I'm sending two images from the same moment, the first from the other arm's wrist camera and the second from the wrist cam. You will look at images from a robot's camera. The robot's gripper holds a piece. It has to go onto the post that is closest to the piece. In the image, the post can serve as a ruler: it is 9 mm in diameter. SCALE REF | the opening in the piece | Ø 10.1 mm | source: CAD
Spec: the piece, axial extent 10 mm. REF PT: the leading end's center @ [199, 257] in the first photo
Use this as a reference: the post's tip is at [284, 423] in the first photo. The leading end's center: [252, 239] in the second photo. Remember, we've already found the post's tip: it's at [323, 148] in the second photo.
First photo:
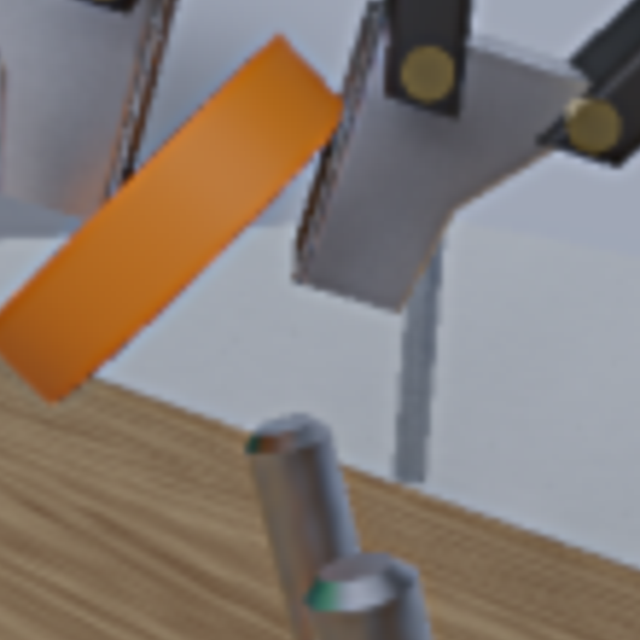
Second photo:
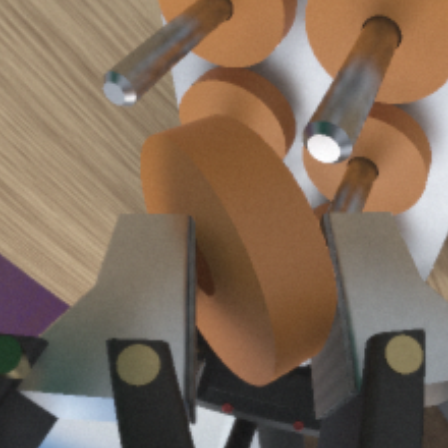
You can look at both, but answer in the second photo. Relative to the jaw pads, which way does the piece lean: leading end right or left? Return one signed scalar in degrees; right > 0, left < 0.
+60.8
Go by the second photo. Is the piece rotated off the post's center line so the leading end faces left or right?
right
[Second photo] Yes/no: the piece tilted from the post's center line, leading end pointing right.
yes
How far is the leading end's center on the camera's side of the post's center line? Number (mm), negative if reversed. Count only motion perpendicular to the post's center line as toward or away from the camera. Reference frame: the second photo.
-5.6
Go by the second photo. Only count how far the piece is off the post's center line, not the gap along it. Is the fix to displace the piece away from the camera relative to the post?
No
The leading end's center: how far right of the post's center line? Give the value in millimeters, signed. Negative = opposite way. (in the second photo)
-2.6
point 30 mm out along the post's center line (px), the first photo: [211, 125]
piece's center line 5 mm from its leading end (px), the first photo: [161, 218]
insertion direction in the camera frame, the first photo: [0.22, 0.92, 0.33]
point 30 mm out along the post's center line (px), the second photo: [243, 291]
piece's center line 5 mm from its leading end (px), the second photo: [224, 252]
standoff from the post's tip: 19.0 mm
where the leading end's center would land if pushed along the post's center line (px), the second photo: [299, 161]
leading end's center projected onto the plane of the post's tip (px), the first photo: [247, 445]
